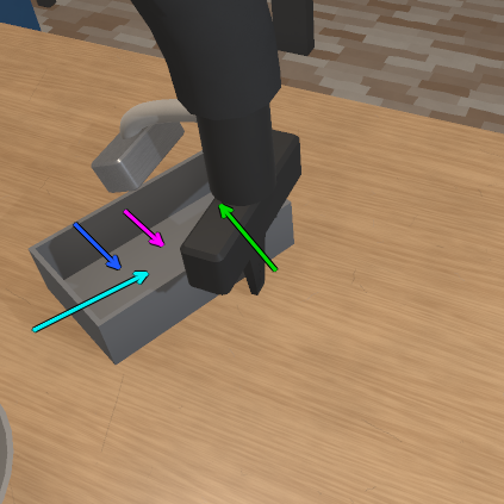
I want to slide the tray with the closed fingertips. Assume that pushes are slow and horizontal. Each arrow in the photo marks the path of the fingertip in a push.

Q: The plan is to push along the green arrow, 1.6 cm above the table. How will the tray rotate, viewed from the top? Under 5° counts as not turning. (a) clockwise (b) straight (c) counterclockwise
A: c
